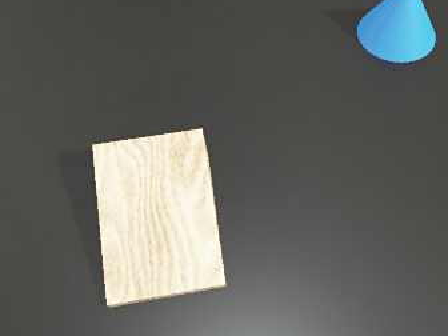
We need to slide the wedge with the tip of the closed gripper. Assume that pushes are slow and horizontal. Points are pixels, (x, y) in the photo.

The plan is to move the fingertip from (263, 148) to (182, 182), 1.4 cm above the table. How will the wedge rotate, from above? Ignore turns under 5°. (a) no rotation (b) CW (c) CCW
a
